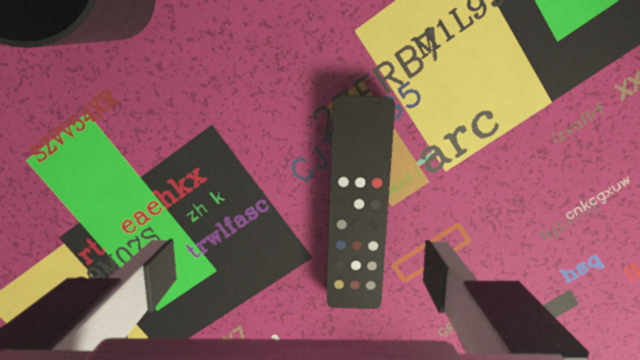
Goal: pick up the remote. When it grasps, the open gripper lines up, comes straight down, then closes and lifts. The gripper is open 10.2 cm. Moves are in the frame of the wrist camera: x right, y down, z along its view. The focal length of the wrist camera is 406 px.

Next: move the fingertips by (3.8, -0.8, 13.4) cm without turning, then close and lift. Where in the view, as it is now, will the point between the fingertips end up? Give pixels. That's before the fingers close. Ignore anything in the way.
(359, 213)

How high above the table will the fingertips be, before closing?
1.2 cm

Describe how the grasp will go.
It's held firmly, and lifts cleanly.

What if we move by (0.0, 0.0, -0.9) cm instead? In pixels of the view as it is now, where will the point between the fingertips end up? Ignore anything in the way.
(297, 264)

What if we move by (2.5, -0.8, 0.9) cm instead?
(357, 237)
